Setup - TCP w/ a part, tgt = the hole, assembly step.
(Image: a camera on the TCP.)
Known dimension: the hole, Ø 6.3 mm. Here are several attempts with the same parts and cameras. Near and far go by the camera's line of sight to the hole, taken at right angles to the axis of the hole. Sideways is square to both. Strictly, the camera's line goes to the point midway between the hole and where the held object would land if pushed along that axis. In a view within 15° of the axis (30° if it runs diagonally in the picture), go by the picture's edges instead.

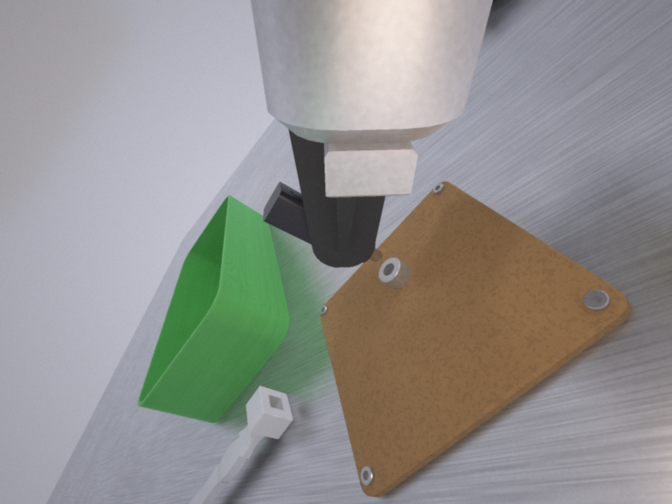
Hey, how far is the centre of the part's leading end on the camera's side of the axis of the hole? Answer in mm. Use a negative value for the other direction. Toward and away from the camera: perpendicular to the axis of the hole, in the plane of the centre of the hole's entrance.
3.1

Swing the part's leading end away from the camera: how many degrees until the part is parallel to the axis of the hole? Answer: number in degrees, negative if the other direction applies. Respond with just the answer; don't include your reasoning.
4

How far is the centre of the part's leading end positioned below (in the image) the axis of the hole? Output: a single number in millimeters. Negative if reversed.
-2.1

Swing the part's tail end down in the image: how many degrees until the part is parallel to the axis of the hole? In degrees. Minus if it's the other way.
-6

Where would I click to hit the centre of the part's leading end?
[379, 257]

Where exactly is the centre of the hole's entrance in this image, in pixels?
[388, 269]

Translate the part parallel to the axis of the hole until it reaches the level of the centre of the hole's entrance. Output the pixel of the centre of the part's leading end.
[394, 268]

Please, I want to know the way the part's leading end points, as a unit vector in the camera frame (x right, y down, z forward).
[0.82, 0.40, 0.41]

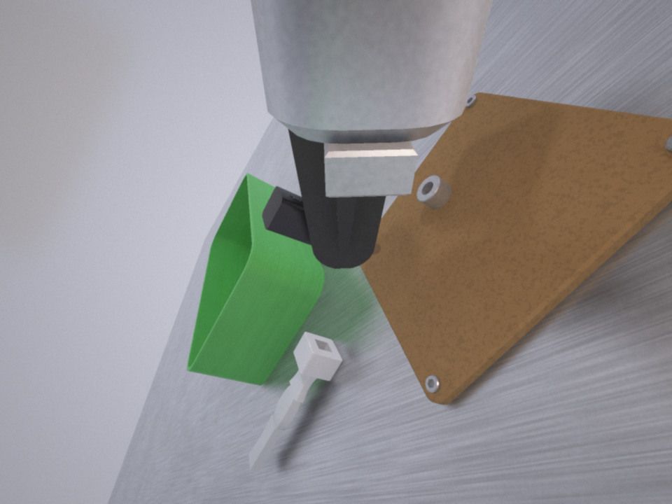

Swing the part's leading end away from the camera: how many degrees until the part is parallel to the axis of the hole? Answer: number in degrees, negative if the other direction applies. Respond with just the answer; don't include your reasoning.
-6

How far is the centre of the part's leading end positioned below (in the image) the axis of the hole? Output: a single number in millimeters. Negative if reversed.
33.2

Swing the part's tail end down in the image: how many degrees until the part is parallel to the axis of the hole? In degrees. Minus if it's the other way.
-3

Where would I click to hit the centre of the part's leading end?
[377, 249]

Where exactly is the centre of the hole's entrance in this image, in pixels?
[427, 188]

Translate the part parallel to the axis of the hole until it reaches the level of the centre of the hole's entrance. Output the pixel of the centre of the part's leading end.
[388, 254]

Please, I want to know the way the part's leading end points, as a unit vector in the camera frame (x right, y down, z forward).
[0.80, 0.29, 0.52]
